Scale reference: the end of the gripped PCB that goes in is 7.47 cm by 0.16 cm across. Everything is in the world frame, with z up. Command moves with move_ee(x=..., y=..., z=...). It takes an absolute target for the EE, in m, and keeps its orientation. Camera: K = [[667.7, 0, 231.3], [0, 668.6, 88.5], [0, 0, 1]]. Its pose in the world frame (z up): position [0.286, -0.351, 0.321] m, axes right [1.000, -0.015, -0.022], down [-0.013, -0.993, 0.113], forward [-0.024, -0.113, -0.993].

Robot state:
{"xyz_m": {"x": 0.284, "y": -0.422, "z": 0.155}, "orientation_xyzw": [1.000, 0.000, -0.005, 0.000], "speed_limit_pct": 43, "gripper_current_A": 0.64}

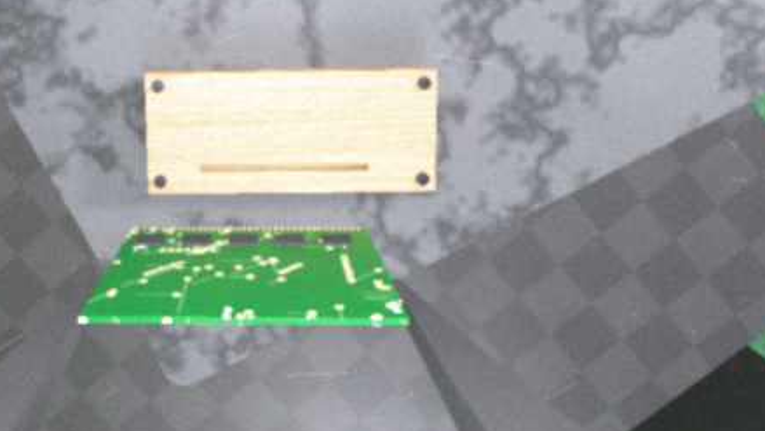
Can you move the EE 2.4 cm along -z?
move_ee(x=0.284, y=-0.422, z=0.131)
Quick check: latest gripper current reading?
0.64 A
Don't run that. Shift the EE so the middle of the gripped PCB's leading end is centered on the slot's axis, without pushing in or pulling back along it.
move_ee(x=0.300, y=-0.423, z=0.155)
